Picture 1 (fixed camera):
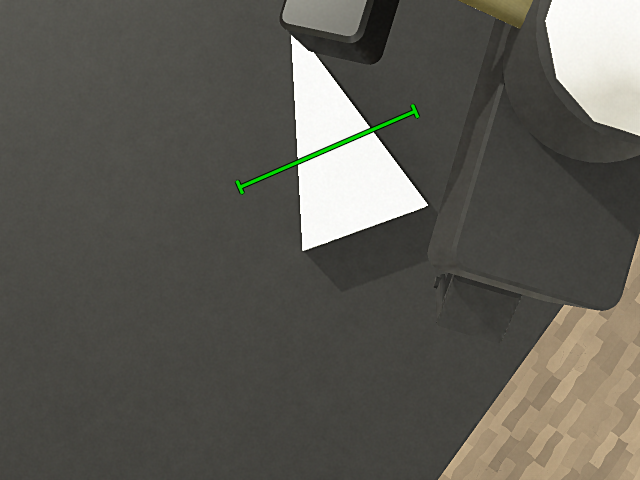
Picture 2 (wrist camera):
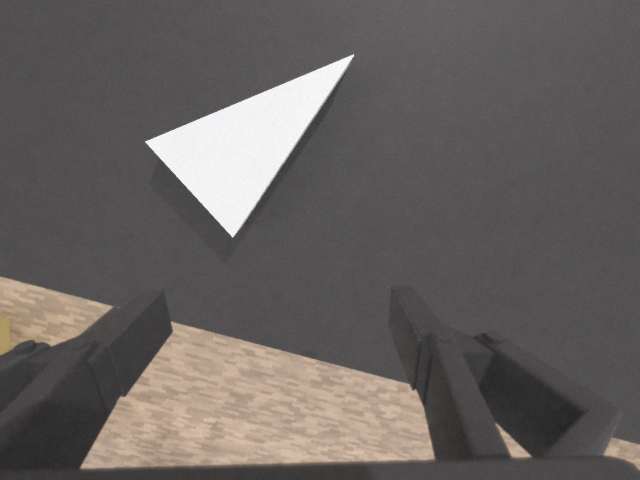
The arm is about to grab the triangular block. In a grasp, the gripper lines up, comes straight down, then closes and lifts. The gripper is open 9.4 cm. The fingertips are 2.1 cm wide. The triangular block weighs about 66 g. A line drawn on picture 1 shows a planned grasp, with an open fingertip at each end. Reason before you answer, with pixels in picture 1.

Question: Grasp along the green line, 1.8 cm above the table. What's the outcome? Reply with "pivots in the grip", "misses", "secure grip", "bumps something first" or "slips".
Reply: Open fingertips: (239, 187) and (415, 111)
Way in: clear.
The fingers overlap it by 0.3 cm from their tips.
Width at the pads: 4.4 cm
Once gripped, the pads press on it about 15° from head-on.
Weight: about 66 g
Center of mass: (339, 161), 0.7 cm horizontally from the middle of where it's gripped
The pads can hold that.
Answer: secure grip
